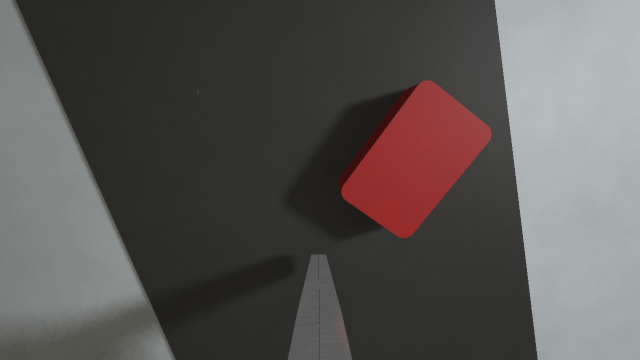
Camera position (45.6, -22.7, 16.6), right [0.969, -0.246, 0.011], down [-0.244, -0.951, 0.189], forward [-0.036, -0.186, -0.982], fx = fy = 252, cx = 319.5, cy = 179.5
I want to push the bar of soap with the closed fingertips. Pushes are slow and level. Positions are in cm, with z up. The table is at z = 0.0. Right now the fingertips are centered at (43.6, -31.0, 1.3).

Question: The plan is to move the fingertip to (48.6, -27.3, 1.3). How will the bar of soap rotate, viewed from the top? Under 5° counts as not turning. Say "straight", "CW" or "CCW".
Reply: straight

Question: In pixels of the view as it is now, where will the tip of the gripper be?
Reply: (380, 192)
